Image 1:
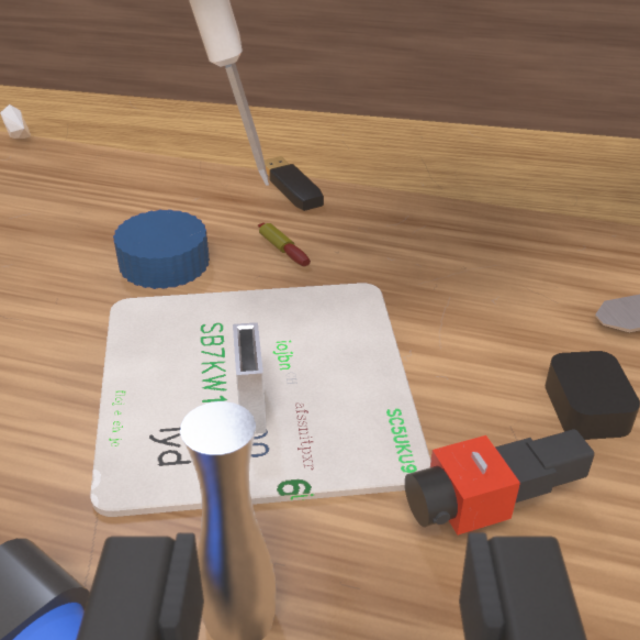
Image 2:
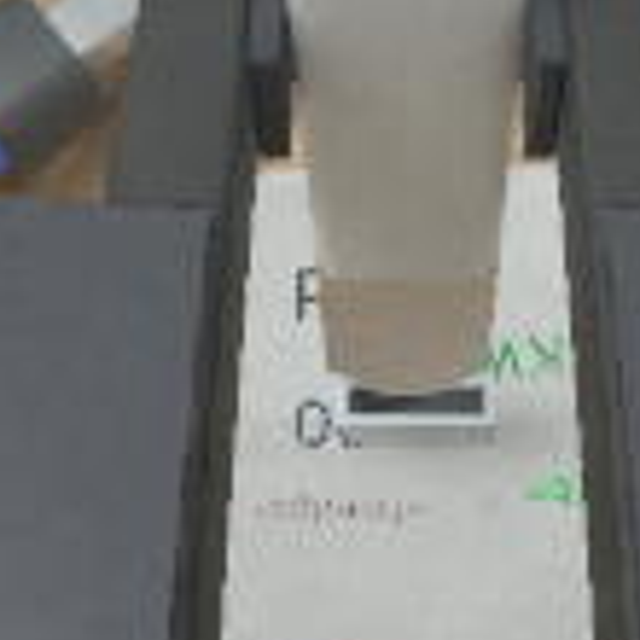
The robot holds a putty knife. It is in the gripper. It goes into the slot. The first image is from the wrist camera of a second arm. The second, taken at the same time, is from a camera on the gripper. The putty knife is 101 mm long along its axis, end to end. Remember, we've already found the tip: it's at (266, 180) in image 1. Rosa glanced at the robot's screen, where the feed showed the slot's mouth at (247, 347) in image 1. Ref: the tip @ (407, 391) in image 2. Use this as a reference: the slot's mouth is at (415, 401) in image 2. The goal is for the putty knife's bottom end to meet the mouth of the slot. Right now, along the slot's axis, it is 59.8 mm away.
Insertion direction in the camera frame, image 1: [-0.01, 0.74, 0.68]
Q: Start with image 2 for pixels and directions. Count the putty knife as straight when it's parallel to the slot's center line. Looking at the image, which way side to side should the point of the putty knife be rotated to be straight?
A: Right
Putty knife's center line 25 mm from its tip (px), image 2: (407, 303)
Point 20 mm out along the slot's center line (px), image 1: (243, 298)
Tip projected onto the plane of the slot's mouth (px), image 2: (427, 451)
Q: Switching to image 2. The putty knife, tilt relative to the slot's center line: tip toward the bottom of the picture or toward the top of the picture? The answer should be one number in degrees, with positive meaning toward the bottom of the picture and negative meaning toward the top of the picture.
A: 14
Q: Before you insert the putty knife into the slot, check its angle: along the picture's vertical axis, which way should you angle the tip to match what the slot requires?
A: Up
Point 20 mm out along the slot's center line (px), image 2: (409, 380)
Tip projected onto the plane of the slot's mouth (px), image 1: (274, 342)
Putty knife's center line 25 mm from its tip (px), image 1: (240, 97)
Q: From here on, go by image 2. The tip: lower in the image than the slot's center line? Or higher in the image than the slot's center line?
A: Lower
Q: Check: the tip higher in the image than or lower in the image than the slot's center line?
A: Lower
